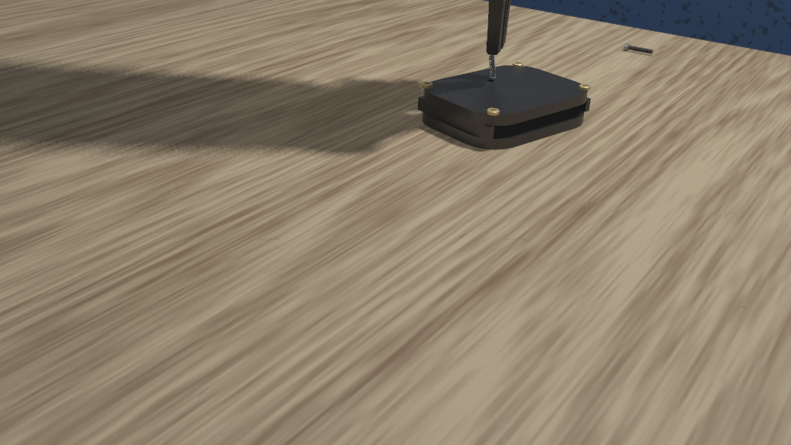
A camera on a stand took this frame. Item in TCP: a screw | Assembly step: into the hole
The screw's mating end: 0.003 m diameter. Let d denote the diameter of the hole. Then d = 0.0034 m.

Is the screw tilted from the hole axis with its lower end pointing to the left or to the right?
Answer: Right
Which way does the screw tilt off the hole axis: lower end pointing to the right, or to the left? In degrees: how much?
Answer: Right, 9 deg
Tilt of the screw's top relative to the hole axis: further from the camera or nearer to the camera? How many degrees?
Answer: Can't tell exactly from this view: probably between 7 deg nearer and 29 deg further. I'd look again from closer, or from another side.
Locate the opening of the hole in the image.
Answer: (490, 80)
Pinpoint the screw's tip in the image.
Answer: (493, 77)
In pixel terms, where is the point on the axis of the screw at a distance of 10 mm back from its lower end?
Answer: (491, 57)
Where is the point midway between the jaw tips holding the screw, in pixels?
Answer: (495, 50)
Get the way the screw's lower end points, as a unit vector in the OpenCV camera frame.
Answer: [0.12, 0.90, 0.42]
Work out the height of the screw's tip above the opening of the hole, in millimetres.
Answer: 1.8 mm
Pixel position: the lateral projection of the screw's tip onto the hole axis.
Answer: (491, 76)
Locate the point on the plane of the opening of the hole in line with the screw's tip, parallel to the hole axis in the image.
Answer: (492, 81)
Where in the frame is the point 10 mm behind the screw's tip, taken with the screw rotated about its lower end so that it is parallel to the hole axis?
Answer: (494, 57)
